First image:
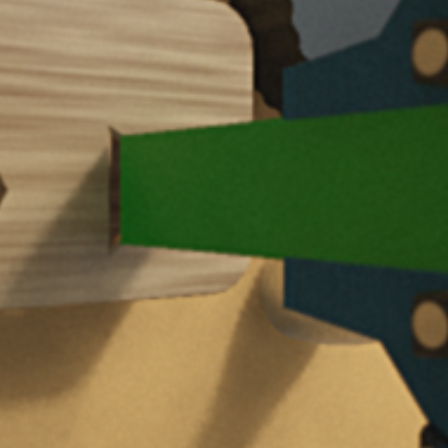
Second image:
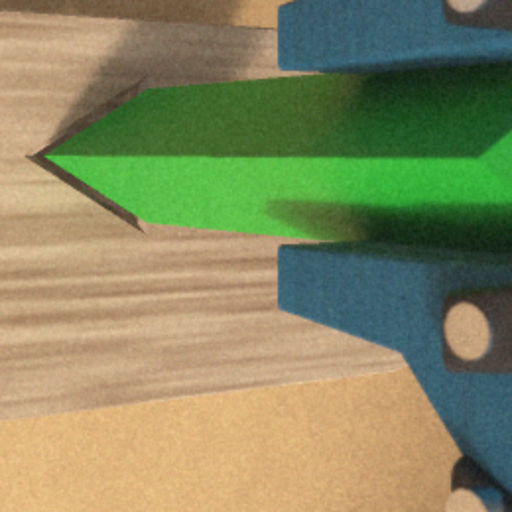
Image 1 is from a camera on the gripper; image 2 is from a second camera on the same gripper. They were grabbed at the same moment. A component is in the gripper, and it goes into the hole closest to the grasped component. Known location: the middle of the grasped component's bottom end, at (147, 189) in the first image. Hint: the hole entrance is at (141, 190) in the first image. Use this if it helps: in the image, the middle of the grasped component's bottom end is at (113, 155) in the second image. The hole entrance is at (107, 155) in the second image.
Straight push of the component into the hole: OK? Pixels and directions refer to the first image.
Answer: Yes. It's lined up and straight, so push it straight in.
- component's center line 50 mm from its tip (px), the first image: (346, 188)
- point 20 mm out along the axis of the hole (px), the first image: (204, 190)
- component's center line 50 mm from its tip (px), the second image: (363, 157)
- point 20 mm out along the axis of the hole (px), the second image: (188, 155)
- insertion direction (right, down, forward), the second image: [-0.50, 0.00, 0.86]
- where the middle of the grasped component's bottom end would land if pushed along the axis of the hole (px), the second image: (106, 155)
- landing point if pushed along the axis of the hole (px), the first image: (141, 189)
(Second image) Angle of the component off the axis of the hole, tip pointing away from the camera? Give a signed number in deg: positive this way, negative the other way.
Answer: 0
